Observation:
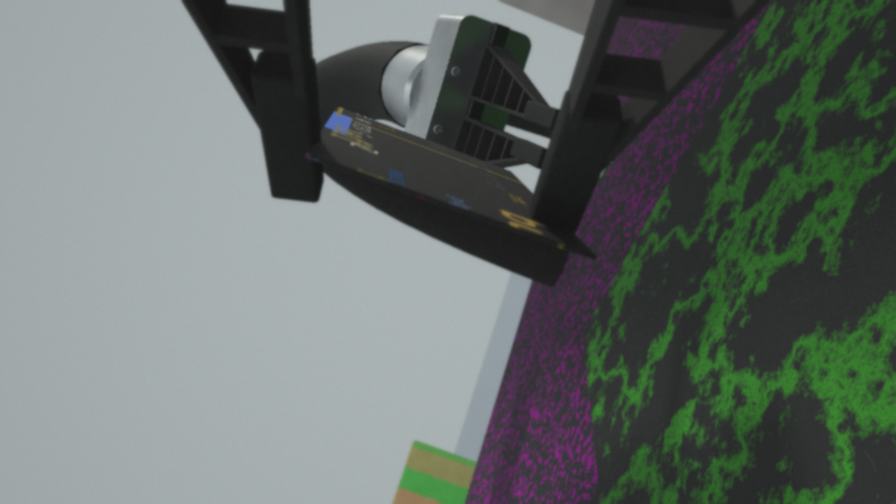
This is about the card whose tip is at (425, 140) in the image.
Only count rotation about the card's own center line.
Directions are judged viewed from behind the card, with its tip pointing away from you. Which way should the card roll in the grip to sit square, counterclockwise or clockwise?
counterclockwise
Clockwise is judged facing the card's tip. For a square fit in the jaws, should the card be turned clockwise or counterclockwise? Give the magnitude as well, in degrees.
clockwise, 13.9°
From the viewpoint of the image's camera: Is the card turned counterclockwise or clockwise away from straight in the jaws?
clockwise
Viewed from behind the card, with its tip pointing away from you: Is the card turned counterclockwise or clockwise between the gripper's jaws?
clockwise
